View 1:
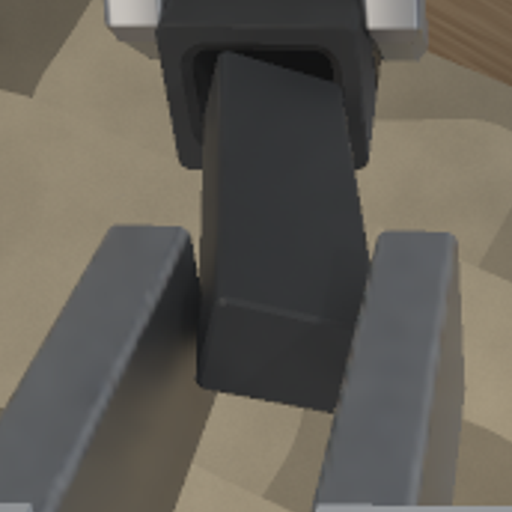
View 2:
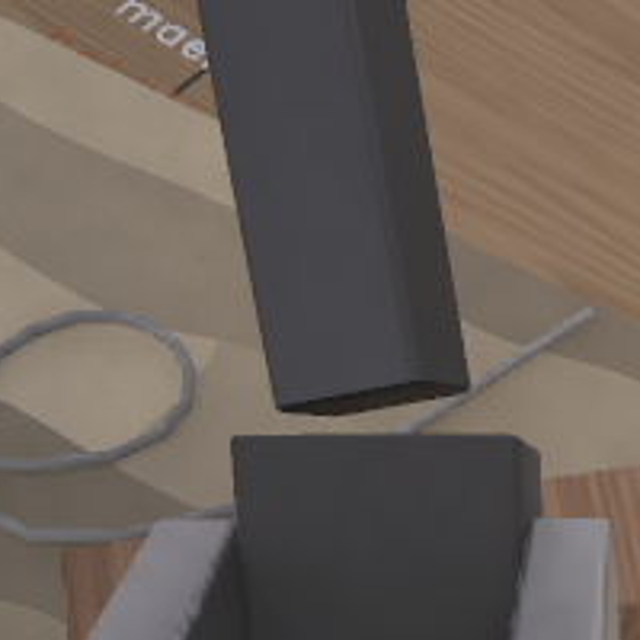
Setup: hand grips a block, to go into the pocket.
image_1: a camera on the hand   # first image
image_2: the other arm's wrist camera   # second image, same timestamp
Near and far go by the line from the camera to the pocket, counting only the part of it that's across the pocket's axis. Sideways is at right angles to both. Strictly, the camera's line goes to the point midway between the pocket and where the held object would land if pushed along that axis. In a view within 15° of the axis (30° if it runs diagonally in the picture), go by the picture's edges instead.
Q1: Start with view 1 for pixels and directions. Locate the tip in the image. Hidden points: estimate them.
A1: [273, 103]

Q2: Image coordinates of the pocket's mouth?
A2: [265, 100]

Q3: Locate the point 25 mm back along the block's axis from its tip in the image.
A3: [278, 188]

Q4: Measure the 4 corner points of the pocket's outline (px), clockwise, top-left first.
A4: [187, 52], [330, 53], [339, 145], [203, 145]

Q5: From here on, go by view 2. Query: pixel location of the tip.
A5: [375, 402]

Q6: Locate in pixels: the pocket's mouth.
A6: [395, 442]

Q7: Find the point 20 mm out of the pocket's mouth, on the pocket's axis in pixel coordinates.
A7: [383, 218]

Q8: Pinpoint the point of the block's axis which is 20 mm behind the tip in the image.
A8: [334, 176]

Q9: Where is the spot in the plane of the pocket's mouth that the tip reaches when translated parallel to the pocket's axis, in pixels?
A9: [377, 441]

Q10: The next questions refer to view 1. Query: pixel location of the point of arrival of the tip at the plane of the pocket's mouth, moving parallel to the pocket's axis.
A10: [276, 92]

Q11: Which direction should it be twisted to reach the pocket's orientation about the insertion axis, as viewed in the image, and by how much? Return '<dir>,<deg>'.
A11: counterclockwise,20

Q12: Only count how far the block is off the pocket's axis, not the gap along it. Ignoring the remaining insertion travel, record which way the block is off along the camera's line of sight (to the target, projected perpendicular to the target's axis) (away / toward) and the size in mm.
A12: Toward, 1.5 mm

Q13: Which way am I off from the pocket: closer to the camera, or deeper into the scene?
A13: Closer to the camera.

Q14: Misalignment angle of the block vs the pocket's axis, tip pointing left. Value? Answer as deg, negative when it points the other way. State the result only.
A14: 7

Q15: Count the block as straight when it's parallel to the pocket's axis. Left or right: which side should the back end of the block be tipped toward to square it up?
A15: Left

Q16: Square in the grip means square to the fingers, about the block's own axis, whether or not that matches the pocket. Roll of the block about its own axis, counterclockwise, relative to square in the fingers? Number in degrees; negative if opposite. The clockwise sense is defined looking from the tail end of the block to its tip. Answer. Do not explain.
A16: -20

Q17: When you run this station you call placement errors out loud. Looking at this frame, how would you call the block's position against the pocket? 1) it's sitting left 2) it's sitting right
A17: 2

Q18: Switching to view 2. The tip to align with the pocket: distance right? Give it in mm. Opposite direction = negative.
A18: 1.6

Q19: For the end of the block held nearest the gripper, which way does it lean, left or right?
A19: left

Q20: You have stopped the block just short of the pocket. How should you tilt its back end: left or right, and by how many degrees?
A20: Right, 7°
